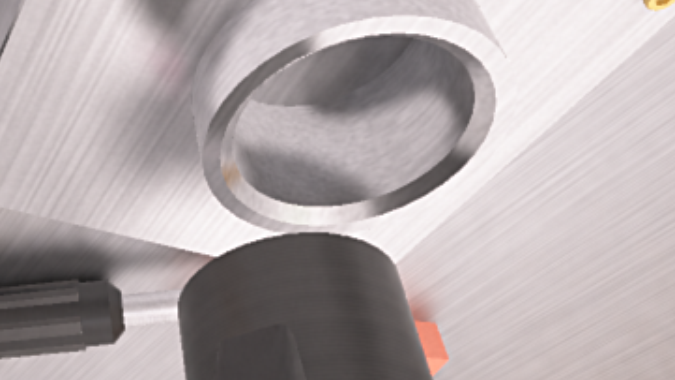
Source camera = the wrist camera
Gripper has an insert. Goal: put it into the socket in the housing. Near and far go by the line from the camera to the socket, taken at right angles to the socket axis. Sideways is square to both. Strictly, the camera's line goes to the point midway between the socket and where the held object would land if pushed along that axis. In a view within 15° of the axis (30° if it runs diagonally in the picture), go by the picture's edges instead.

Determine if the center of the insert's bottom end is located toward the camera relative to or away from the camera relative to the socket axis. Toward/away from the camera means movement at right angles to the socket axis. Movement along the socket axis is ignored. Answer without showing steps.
Away
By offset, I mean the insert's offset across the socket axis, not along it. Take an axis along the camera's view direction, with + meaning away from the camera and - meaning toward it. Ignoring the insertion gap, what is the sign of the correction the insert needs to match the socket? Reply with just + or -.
-
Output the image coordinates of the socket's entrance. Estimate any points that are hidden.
(353, 140)
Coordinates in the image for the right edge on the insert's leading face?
(399, 274)
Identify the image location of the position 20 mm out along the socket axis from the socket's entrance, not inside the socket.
(393, 254)
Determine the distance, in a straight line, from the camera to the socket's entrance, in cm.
13.0 cm
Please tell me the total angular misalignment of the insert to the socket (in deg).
1.1
